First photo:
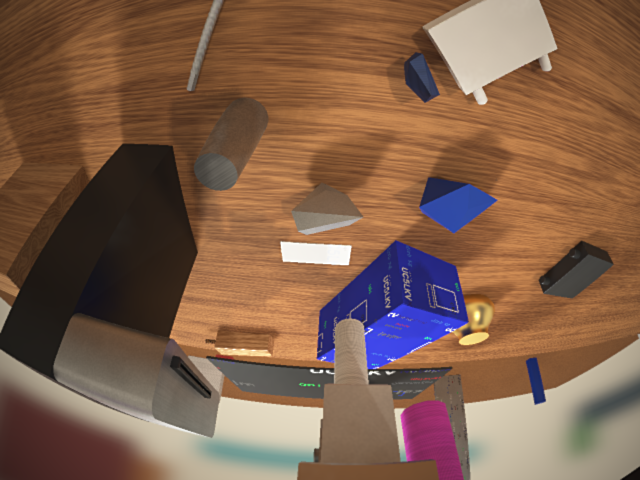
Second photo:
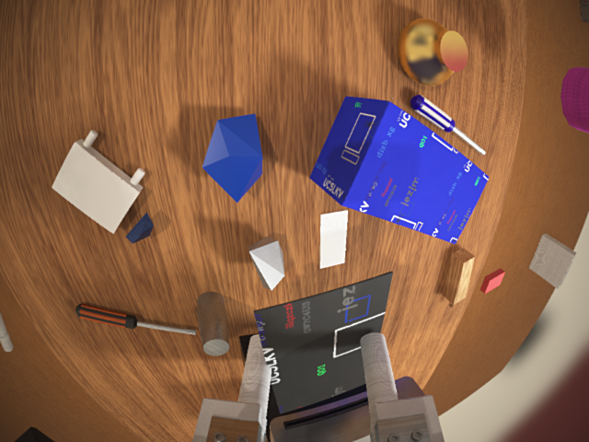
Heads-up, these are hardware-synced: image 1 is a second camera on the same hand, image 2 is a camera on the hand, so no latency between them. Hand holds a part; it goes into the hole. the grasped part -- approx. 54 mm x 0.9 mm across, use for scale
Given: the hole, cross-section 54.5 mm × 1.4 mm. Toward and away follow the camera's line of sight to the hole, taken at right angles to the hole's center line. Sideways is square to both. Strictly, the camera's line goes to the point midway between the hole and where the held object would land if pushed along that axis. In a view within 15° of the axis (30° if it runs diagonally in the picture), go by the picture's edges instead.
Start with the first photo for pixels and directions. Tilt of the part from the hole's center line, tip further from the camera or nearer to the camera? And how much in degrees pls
7 degrees further
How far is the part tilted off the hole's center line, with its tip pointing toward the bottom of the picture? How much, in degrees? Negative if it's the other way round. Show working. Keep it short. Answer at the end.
Tip at (227, 376)
50 mm back along its center line: (345, 387)
If it were straight, that would be at (343, 390)
The difference has a component of 2.9 px toward the top of the picture
At about 2.29 px/mm, that's 2.9 / 2.29 = 1.3 mm
Its back end leans asin(1.3 / 50) = 1° that way, so its tip points toward the bottom of the picture
So: 1
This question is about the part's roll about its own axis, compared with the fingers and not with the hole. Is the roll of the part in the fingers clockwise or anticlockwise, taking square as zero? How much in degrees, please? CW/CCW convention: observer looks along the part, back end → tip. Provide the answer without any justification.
22 degrees anticlockwise
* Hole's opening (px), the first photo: (198, 382)
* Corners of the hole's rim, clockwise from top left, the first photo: (181, 362), (210, 392), (210, 395), (181, 366)
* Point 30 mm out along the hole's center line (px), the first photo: (265, 393)
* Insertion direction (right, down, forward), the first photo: [-0.99, -0.13, -0.11]
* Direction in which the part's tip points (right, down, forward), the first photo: [-1.00, -0.05, -0.01]
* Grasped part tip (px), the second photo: (325, 398)
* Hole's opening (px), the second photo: (330, 412)
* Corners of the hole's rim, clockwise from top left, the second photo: (288, 422), (367, 398), (368, 400), (288, 424)
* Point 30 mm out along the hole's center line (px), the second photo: (339, 388)
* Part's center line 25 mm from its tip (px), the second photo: (326, 378)
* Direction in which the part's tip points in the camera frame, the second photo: [0.02, 0.88, 0.47]
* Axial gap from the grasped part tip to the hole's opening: 13.2 mm
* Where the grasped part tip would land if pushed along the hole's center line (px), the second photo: (322, 408)
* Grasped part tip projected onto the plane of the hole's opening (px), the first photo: (198, 371)
